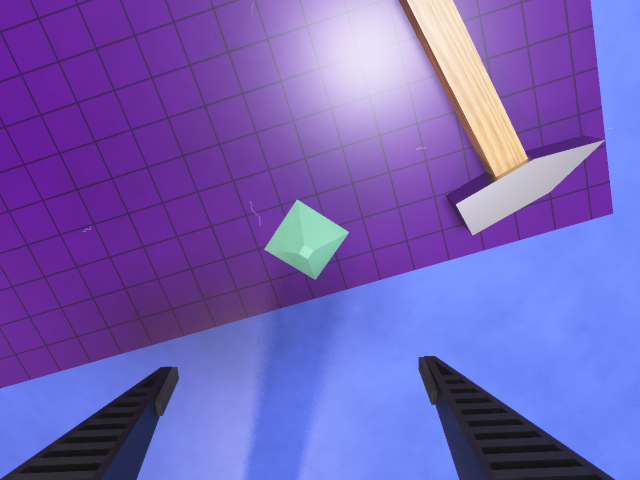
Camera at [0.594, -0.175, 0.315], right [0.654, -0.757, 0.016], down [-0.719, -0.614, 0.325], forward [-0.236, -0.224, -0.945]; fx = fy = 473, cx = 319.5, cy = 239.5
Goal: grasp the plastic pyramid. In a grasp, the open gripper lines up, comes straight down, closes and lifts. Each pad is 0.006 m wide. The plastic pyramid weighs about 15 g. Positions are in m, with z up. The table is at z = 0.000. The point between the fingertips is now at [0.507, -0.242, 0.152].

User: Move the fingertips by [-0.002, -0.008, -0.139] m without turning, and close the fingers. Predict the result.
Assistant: It slips out of the fingers as they lift.

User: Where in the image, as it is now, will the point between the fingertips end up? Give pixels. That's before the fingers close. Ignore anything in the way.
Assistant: [310, 257]

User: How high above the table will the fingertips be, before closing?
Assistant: 0.013 m

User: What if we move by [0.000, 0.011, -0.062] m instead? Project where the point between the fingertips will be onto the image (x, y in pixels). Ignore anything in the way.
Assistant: [285, 286]

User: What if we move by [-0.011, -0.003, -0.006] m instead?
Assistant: [287, 380]

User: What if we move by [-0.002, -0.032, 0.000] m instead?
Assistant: [355, 413]

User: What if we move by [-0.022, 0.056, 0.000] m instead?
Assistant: [150, 325]

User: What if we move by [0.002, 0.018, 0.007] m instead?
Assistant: [263, 349]

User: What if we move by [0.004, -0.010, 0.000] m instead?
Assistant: [324, 374]

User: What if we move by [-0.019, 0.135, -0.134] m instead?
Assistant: [115, 139]
